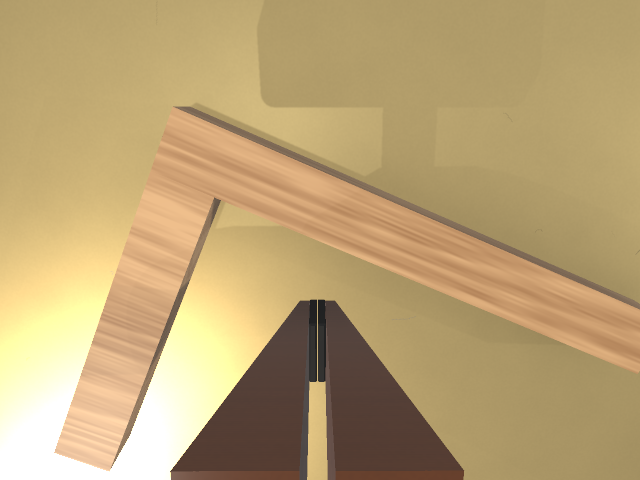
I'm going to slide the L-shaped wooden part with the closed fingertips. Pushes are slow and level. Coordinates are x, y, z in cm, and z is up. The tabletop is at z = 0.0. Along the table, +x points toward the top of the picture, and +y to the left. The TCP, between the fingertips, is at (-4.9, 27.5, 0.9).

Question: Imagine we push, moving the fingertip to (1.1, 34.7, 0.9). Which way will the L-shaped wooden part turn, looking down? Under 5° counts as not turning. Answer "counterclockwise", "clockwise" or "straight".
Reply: clockwise
